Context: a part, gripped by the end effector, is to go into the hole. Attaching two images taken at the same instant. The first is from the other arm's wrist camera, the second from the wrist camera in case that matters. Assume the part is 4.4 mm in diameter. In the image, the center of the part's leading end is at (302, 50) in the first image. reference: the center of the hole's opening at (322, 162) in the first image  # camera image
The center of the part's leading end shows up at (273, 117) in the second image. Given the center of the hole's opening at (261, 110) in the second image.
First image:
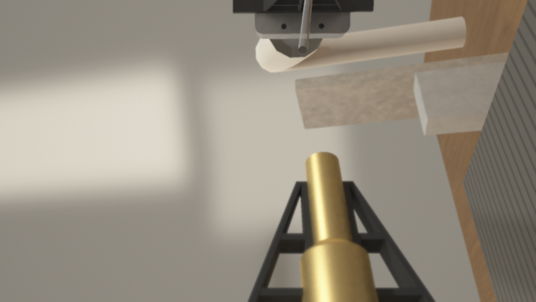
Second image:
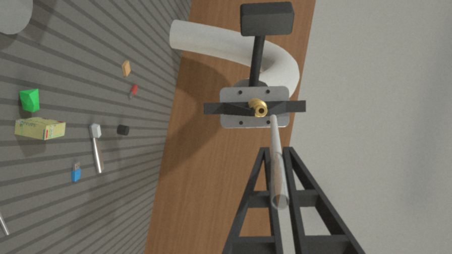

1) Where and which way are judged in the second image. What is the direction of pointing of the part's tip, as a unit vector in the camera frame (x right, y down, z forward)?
[0.13, -0.16, 0.98]
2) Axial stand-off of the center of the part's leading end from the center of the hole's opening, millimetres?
68.6 mm
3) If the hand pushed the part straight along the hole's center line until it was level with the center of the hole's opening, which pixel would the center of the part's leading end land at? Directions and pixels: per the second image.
(263, 110)
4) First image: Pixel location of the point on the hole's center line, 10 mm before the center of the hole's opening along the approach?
(319, 140)
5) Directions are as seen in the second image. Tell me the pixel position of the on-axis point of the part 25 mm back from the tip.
(273, 123)
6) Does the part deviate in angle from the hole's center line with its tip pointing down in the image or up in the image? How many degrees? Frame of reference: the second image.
3 deg up
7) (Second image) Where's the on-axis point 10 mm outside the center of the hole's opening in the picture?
(262, 111)
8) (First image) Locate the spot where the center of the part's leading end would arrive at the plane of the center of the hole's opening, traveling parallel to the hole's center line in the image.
(315, 162)
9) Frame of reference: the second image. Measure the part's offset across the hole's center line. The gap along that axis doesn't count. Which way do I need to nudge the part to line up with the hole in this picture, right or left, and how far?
Left, 2.3 mm
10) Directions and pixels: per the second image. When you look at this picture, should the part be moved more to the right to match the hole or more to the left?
left
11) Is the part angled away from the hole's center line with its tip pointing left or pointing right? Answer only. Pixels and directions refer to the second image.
right
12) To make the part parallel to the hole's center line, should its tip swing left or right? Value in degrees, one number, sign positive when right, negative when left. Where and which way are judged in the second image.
-7
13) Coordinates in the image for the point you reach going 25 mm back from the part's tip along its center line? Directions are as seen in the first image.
(305, 25)
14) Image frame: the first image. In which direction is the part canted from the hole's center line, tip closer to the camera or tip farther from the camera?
closer
